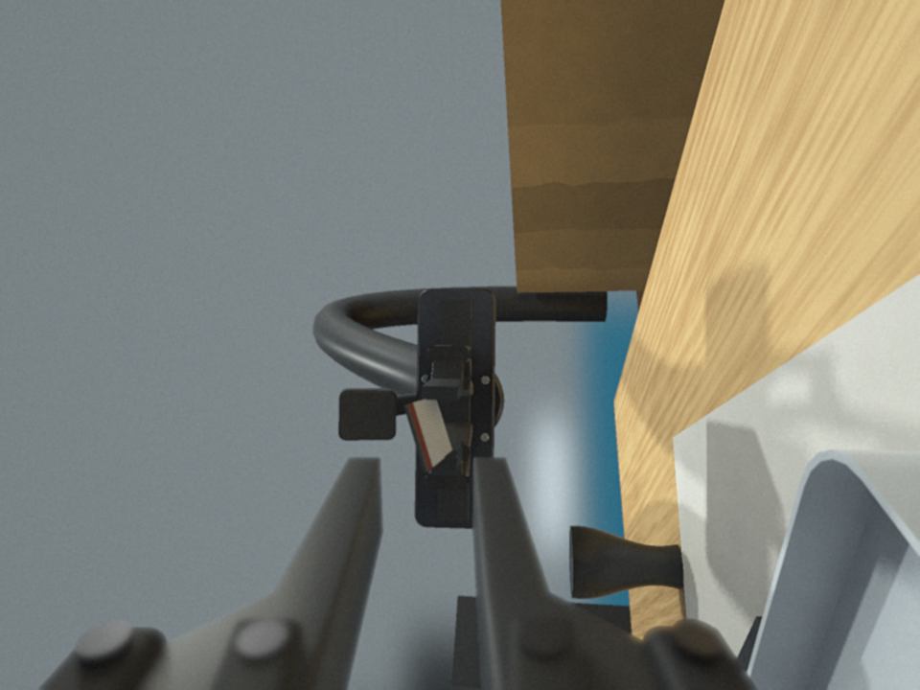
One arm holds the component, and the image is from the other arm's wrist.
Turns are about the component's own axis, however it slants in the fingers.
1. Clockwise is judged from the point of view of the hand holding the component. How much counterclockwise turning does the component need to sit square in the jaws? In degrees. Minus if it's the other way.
19
